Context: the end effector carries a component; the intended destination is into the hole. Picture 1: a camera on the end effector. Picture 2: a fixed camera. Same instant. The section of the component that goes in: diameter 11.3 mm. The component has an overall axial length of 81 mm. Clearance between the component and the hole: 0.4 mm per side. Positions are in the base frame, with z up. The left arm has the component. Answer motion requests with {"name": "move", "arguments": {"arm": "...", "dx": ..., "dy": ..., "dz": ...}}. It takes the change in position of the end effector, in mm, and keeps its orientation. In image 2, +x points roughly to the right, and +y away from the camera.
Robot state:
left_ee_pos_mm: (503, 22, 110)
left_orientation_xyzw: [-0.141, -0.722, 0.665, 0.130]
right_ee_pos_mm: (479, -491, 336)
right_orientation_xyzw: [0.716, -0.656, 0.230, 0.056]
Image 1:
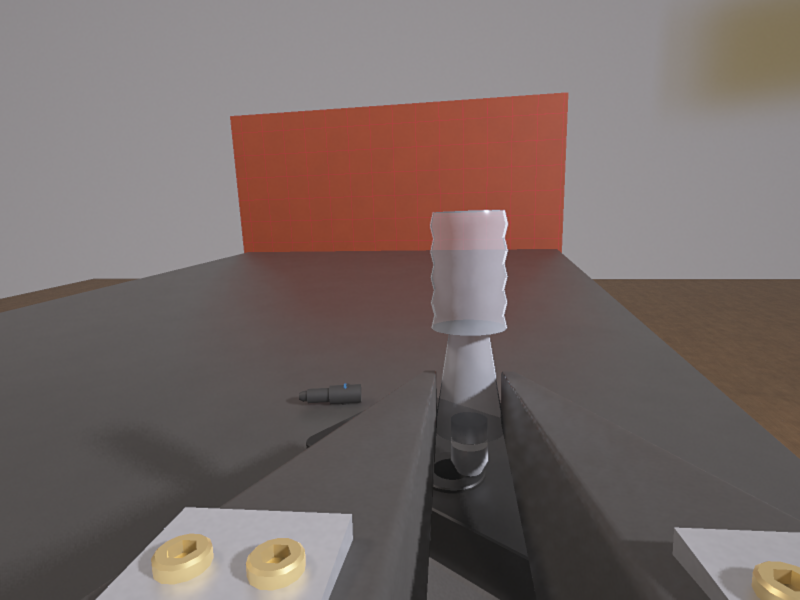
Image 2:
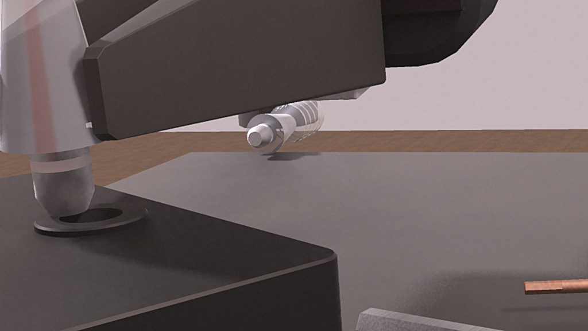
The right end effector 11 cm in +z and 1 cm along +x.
{"name": "move", "arguments": {"arm": "right", "dx": 10, "dy": 0, "dz": 110}}
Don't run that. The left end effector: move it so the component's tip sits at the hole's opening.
{"name": "move", "arguments": {"arm": "left", "dx": 5, "dy": -3, "dz": -1}}
